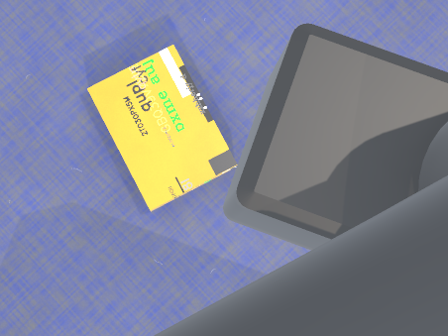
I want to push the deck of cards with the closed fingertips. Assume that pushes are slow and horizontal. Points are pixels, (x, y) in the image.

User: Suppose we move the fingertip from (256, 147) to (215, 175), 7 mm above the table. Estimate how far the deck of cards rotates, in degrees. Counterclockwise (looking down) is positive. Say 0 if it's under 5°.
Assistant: -20
